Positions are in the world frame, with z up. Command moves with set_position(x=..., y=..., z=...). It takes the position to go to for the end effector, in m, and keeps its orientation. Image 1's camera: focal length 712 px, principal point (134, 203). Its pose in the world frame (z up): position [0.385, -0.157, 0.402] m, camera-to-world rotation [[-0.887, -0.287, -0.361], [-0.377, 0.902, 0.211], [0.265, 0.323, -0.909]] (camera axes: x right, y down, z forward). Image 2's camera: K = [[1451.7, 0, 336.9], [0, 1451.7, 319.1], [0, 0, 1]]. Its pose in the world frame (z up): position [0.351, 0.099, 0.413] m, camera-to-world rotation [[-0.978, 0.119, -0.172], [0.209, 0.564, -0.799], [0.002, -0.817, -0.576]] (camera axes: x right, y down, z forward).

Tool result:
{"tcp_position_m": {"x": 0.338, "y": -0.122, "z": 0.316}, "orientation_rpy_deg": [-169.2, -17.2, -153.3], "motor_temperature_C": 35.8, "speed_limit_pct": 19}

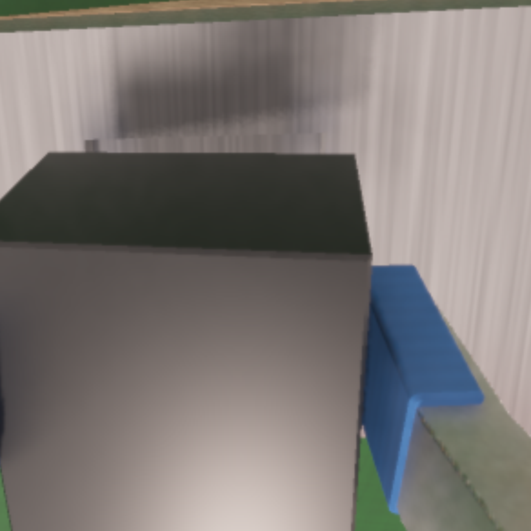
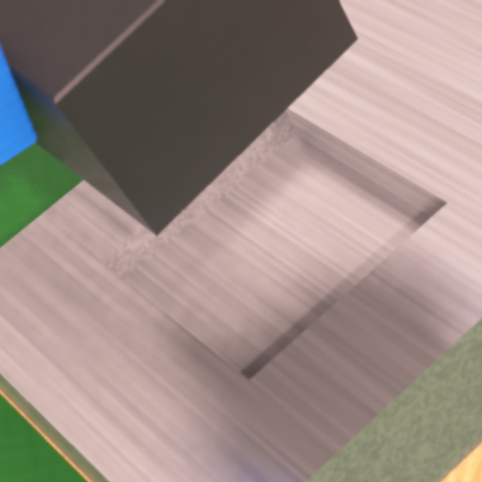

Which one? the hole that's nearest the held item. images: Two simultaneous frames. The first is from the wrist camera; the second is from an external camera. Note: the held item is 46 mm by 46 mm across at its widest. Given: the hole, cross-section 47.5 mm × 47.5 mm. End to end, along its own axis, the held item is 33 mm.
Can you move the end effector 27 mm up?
set_position(x=0.338, y=-0.122, z=0.343)

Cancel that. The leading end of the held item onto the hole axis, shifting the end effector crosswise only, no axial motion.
set_position(x=0.335, y=-0.115, z=0.316)
